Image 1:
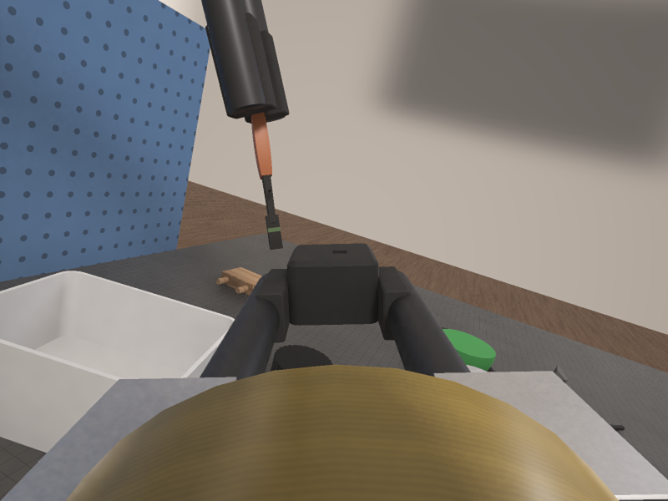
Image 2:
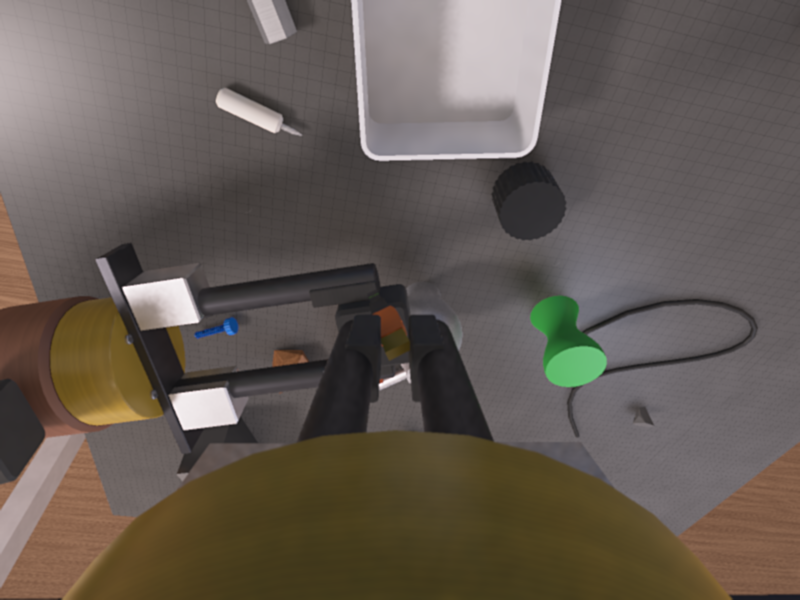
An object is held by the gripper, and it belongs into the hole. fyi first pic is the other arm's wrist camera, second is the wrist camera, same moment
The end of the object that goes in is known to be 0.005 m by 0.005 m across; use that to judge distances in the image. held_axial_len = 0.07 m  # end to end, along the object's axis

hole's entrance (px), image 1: (339, 251)
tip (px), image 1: (276, 249)
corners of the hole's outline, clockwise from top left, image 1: (332, 250), (346, 250), (347, 253), (332, 253)
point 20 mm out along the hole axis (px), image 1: (338, 202)
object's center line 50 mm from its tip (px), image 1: (259, 129)
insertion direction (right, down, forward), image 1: [0.02, 0.98, 0.21]
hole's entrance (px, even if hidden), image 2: (373, 344)
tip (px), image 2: (373, 295)
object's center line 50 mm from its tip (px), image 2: (389, 330)
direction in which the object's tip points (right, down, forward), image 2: [-0.16, -0.27, 0.95]
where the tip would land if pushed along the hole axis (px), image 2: (373, 295)
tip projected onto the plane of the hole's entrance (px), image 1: (276, 250)
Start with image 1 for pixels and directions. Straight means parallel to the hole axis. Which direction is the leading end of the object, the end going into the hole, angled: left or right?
right
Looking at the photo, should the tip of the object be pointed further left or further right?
It should be pointed further left.
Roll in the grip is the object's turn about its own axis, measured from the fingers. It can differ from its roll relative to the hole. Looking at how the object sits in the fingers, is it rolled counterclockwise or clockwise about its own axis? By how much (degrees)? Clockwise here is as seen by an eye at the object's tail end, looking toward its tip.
counterclockwise, 24 degrees
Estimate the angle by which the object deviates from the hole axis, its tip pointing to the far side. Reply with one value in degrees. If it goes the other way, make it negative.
-11
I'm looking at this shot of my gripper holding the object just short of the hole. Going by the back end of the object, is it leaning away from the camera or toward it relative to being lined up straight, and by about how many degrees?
Away from the camera, 11°
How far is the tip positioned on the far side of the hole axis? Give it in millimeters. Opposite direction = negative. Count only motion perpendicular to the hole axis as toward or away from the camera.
+6.5
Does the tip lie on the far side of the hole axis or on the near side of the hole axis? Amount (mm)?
far side, 6.5 mm
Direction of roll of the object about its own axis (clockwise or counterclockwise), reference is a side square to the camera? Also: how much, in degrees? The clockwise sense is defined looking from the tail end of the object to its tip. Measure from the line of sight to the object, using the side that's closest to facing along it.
Hard to tell from this view: probably between 22 degrees clockwise and 16 degrees counterclockwise. A closer look or another angle would help.
